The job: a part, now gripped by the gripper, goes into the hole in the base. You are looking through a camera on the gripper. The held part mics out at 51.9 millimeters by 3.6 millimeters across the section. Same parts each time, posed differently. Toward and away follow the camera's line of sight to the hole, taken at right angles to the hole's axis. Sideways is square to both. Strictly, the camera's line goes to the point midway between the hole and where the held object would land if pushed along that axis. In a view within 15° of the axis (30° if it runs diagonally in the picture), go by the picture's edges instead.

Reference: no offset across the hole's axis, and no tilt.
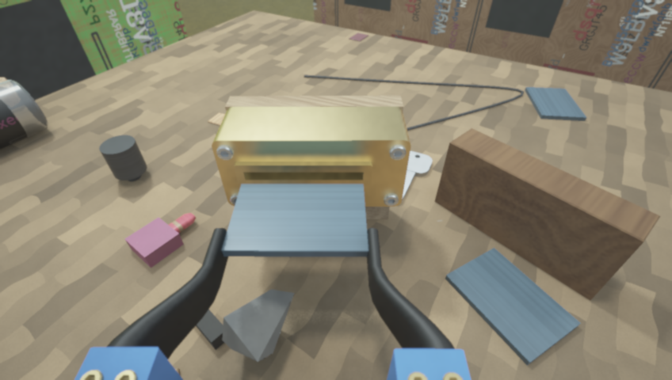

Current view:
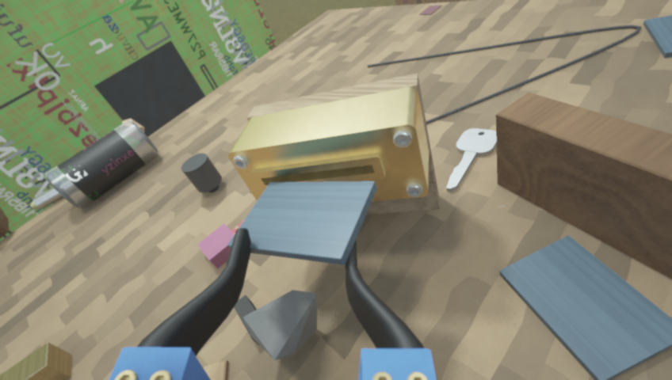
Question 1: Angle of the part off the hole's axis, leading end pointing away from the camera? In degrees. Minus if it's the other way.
-6
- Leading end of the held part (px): (319, 184)
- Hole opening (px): (314, 175)
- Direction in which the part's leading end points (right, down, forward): [0.37, -0.72, 0.59]

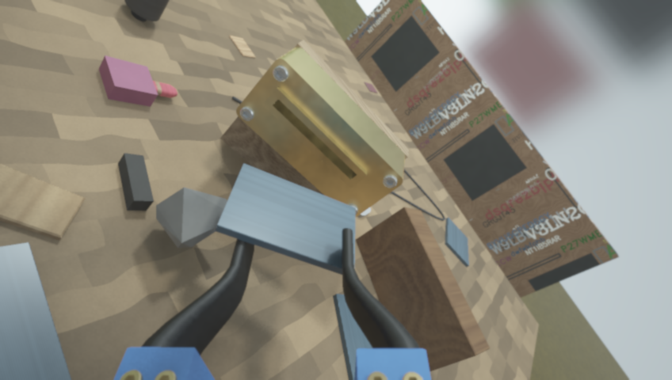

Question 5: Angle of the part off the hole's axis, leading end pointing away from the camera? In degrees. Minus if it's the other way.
-2
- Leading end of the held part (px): (300, 189)
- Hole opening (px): (316, 141)
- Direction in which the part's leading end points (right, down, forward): [0.06, -0.65, 0.76]

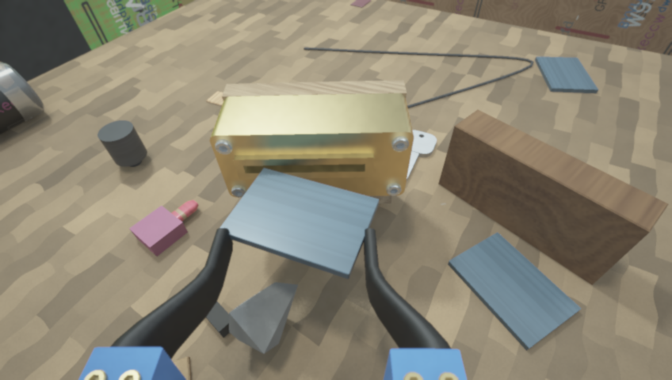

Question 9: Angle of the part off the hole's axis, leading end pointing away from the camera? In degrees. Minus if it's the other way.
-2
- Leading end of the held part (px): (319, 185)
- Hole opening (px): (304, 168)
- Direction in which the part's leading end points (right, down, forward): [0.36, -0.70, 0.61]

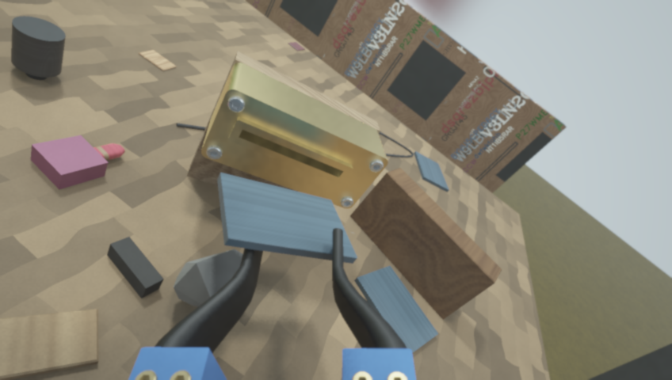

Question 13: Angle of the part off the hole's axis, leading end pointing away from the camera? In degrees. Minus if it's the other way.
+2
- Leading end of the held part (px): (278, 190)
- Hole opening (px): (294, 155)
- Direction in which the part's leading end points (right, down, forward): [-0.30, -0.63, 0.72]

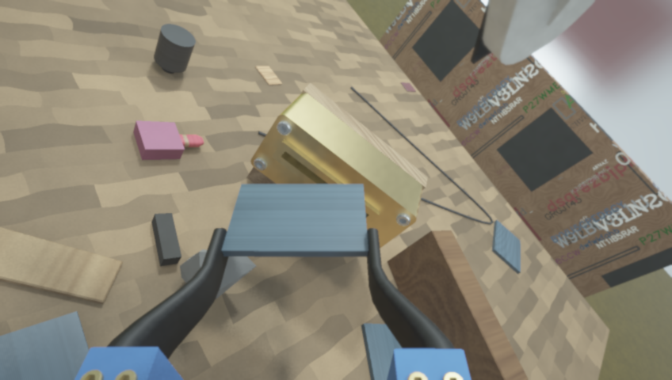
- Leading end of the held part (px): (302, 186)
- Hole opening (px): (325, 186)
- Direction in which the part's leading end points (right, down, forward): [0.01, -0.68, 0.73]
